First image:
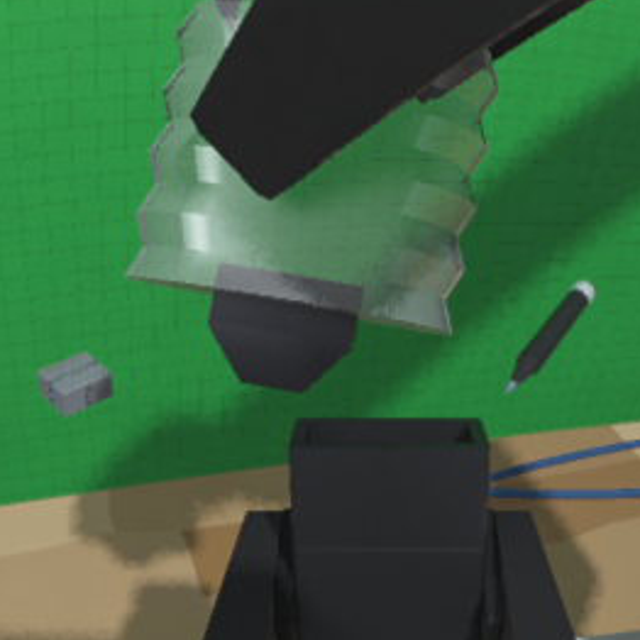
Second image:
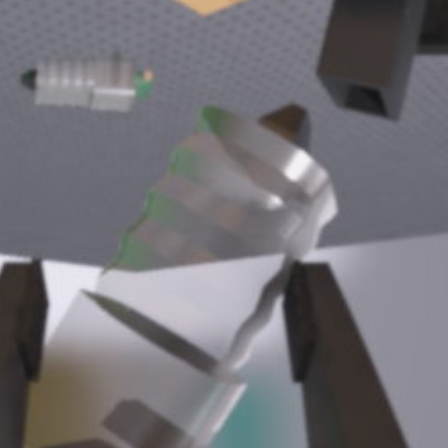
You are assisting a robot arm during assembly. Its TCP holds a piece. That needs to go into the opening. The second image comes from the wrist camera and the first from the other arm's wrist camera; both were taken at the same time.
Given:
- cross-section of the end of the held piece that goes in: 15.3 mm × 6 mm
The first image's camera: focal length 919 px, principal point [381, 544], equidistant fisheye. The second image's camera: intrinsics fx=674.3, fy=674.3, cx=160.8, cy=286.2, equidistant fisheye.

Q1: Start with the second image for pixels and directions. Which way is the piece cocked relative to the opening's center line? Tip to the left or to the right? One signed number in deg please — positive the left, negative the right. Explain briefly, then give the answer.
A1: Tip at [302, 114]
50 mm back along its center line: [132, 395]
If it were straight, that would be at [216, 422]
The difference has a component of 83.9 px to the left
At about 6.41 px/mm, that's 83.9 / 6.41 = 13.1 mm
Its rear end leans asin(13.1 / 50) = 15° that way, so its tip points to the right
Answer: -15

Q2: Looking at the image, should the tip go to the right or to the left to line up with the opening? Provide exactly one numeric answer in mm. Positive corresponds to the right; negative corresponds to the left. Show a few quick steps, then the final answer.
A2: Tip at [302, 114], opening at [360, 99]
Gap along the axis ≈ 1.7 mm
Pushed straight in, it lands at [305, 104]
Its miss has a component of 52.6 px to the left
Scale that way ≈ 7.0 px/mm
Offset = 52.6 / 7.0 = 7.5 mm
Answer: 7.5

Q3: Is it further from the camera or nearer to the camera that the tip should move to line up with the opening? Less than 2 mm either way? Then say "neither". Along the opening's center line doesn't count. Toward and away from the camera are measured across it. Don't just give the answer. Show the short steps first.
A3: The second image: tip at [302, 114], opening at [360, 99]
The first image: tip at [272, 387], opening at [389, 432]
Let g be the gap along the axis, d the offset away from the second image's camera, and s the offset to the right in the second image
s ≈ -7.5 mm
In the second image it looks 4.6 mm out along the axis: 0.98 g + 0.21 d + 0.01 s = 4.6
In the first image it looks -12.5 mm across the axis (right is positive): -0.98 d - 0.2 s = -12.5
Solving: g = 1.7 mm, d = 14.3 mm
Answer: Nearer

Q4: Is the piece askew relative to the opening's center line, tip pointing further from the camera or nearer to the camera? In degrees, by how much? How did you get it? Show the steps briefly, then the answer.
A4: If it were straight, the piece would be seen about 80° from end-on
It's seen about 73° from end-on
Its rear end leans 80 - 73 = 7° nearer to the camera, so its tip points further from the camera
Answer: Further, 7 degrees

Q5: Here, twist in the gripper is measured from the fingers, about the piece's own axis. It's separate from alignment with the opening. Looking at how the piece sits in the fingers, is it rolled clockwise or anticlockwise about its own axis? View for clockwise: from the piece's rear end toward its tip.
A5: Anticlockwise

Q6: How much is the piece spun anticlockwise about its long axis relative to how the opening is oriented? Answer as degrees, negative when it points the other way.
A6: -1

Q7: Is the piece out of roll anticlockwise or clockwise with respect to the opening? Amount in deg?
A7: Clockwise, 1 degree

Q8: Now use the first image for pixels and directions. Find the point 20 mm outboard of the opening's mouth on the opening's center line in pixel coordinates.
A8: [389, 224]

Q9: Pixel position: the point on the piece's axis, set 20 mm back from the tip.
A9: [307, 205]

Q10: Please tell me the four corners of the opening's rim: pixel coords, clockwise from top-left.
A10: [309, 421], [468, 422], [474, 443], [304, 443]

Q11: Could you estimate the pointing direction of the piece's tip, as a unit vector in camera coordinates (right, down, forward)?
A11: [-0.19, 0.96, 0.20]

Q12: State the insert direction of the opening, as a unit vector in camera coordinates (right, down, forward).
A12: [0.00, 0.91, 0.42]

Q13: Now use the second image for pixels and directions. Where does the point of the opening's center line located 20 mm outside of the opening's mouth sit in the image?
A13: [322, 244]

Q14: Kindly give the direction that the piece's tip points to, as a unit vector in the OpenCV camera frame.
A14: [0.52, -0.85, -0.04]

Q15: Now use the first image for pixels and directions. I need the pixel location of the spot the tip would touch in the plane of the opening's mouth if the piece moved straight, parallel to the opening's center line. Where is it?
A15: [273, 402]
